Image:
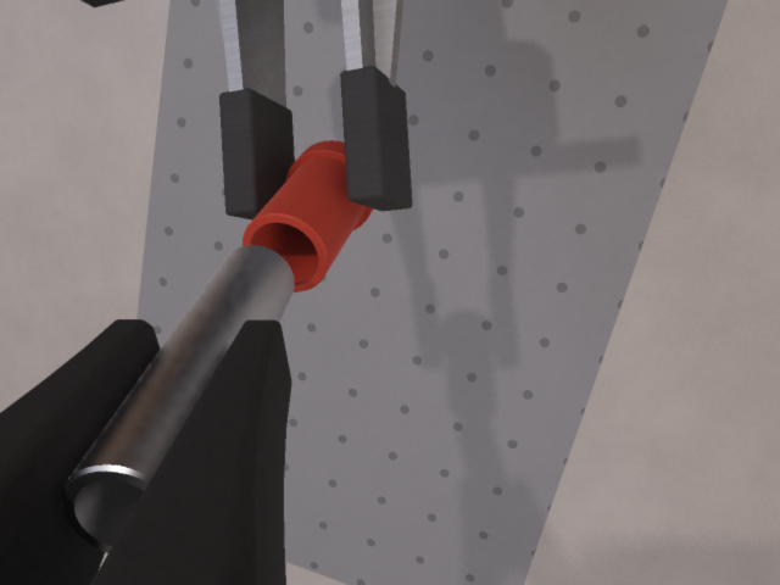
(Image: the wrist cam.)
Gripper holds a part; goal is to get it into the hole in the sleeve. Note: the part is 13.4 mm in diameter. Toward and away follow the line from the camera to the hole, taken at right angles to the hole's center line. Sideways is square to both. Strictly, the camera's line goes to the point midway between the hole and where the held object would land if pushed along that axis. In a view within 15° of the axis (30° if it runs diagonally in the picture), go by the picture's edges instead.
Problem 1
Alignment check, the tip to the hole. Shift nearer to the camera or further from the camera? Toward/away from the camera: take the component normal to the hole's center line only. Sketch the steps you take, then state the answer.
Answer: Tip at (257, 279), hole at (284, 254)
Gap along the axis ≈ 12.5 mm
Pushed straight in, it lands at (282, 245)
Its miss has a component of 6.9 px nearer to the camera
Scale that way ≈ 4.13 px/mm
Offset = 6.9 / 4.13 = 1.7 mm
Answer: Further
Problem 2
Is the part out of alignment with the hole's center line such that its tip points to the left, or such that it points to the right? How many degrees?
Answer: Left, 4°
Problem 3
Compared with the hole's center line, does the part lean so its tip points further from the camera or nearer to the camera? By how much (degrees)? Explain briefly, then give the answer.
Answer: Tip at (257, 279)
50 mm back along its center line: (144, 475)
If it were straight, that would be at (91, 499)
The difference has a component of 41.7 px nearer to the camera
At about 4.8 px/mm, that's 41.7 / 4.8 = 8.7 mm
Its back end leans asin(8.7 / 50) = 10° that way, so its tip points further from the camera
Answer: Further, 10°
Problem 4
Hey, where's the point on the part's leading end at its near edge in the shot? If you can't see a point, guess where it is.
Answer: (276, 252)
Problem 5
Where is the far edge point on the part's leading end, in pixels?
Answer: (238, 305)
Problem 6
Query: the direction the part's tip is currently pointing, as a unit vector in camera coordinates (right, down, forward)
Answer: [0.09, -0.46, 0.88]
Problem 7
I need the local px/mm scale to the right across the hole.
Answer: 5.3
